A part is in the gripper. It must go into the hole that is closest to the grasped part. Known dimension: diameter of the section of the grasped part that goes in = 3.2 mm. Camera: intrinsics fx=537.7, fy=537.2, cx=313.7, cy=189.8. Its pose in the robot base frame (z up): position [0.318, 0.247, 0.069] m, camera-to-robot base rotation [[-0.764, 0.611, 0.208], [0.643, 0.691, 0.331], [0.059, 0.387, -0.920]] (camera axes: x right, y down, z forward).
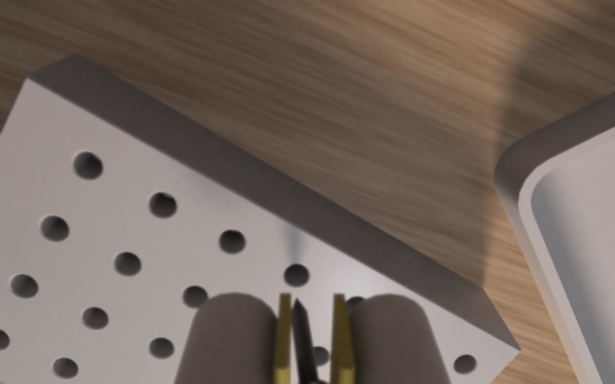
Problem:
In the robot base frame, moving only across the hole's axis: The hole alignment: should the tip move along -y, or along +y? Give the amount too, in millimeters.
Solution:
-y, 3.0 mm
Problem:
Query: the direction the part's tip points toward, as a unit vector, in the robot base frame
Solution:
[0.04, -0.03, -1.00]
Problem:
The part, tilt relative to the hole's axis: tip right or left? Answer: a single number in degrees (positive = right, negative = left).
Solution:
-3
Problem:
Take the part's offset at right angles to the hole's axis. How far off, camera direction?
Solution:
4.0 mm too far from the camera.
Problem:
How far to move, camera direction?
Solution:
4.0 mm toward the camera.
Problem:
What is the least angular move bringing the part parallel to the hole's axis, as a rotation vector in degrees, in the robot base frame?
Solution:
[2, 2, 0]
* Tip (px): (296, 298)
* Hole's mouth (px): (296, 275)
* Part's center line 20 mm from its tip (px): (307, 371)
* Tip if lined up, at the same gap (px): (296, 280)
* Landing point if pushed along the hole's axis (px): (296, 293)
